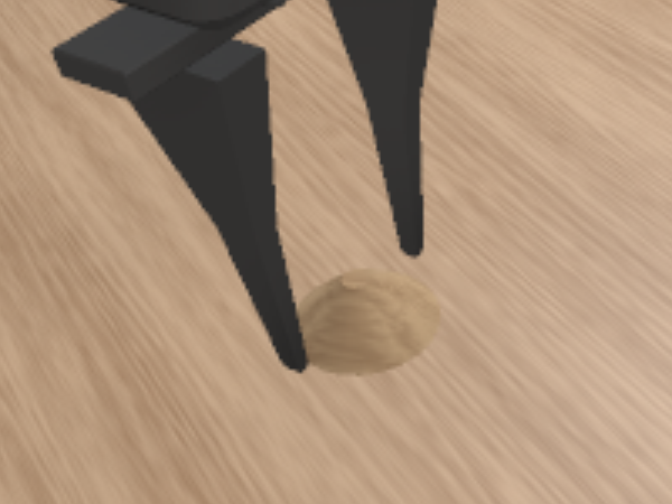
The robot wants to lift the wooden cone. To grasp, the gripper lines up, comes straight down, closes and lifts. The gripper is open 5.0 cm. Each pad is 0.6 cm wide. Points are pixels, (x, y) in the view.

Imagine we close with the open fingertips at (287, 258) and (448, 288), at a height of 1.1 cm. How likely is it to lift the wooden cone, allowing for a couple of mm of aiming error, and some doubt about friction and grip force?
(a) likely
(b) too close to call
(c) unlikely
c
